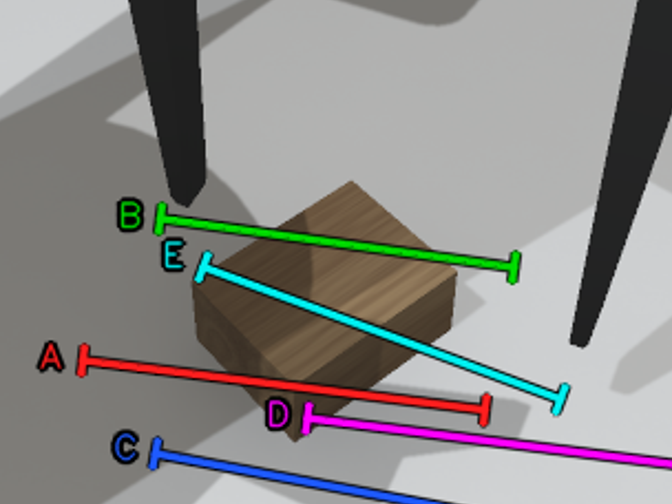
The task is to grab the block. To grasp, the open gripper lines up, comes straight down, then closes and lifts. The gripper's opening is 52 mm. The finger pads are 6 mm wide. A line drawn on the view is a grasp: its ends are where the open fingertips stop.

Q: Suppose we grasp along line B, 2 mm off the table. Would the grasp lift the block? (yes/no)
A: no
